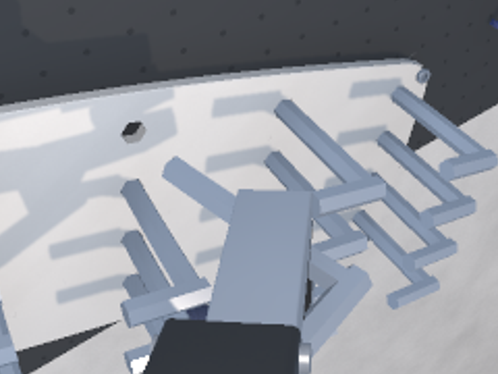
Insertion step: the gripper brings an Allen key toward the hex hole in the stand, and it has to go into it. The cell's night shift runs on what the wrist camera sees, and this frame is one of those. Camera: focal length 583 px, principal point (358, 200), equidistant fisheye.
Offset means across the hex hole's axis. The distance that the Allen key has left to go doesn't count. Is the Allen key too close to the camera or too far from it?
Too close

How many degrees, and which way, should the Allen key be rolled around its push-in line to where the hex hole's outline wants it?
15° clockwise.

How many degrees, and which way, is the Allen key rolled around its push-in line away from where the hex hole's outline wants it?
15° counterclockwise.

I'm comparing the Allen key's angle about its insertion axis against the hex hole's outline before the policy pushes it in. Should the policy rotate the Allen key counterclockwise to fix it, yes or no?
No.

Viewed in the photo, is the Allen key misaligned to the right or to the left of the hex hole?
Right

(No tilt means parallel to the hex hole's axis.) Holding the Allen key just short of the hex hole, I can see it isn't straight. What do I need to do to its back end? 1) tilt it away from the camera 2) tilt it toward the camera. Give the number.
2

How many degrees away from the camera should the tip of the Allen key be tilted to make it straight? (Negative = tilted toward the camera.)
11°

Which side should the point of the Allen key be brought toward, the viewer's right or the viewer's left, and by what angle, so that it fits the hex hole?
The viewer's right, 17°

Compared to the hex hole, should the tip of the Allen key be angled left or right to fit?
Right.
